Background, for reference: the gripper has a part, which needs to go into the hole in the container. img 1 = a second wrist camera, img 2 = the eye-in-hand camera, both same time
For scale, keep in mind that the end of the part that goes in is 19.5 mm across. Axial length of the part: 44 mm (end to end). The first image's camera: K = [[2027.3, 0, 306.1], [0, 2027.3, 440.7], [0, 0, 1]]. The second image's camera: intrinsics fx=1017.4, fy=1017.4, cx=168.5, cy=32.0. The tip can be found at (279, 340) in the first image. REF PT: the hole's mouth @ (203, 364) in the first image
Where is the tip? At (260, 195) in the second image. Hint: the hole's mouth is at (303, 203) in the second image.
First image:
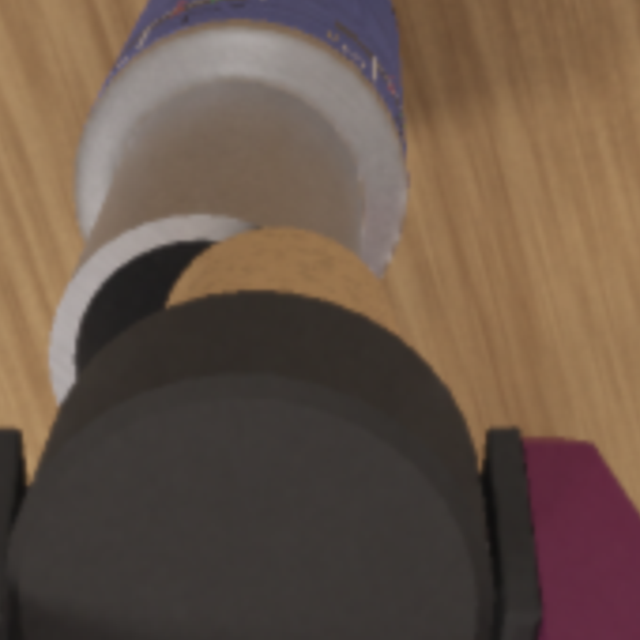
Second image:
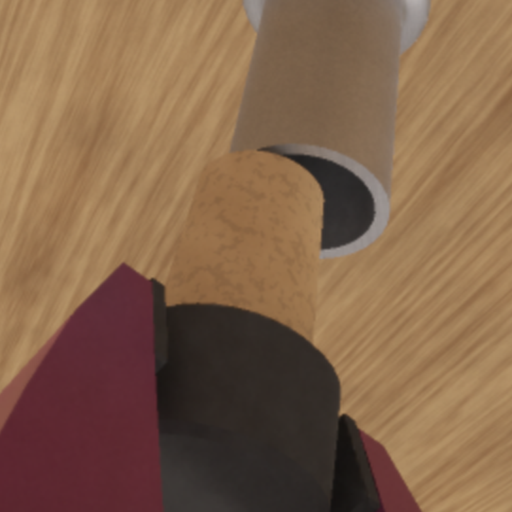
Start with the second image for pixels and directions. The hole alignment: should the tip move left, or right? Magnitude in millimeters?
right, 6.2 mm
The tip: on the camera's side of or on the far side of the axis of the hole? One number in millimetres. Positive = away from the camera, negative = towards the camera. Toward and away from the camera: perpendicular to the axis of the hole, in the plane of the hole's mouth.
-1.2
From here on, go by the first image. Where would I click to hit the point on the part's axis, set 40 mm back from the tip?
(251, 580)
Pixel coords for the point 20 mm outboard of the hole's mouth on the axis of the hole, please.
(181, 470)
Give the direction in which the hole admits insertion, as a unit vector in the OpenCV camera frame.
[0.03, -0.39, 0.92]
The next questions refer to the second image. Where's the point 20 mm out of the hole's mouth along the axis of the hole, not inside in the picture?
(285, 323)
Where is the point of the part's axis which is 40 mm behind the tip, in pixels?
(207, 466)
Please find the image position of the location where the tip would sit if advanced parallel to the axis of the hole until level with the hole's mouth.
(261, 189)
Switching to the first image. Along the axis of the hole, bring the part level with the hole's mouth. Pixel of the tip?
(279, 335)
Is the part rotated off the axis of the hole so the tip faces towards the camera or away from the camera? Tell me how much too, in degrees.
0 deg
